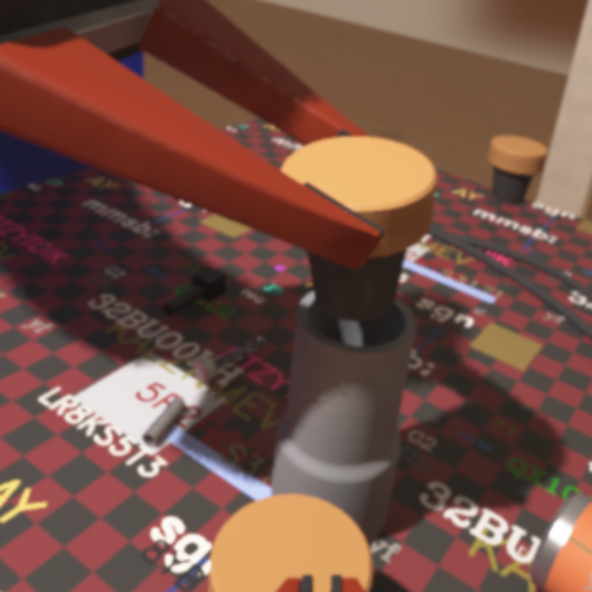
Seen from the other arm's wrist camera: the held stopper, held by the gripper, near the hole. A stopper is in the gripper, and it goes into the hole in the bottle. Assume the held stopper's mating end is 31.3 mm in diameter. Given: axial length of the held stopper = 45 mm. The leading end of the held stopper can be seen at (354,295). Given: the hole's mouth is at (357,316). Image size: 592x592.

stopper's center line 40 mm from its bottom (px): (358,184)
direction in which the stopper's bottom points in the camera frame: [-0.03, 0.86, 0.51]
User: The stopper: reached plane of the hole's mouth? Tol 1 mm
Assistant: no
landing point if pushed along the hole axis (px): (351,319)
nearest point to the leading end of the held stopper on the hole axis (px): (361,291)
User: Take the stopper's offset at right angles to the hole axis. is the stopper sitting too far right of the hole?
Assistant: no
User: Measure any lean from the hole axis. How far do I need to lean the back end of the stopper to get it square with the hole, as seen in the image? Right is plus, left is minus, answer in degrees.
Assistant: 5.2°
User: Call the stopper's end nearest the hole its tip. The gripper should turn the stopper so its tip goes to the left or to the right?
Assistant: So the tip goes to the left.
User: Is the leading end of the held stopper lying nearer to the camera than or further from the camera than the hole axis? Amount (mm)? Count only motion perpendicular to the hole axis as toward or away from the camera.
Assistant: nearer, 2.5 mm
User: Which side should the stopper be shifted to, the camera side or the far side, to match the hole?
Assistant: The far side, 2.5 mm.
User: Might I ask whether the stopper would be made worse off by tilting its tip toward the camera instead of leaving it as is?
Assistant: No
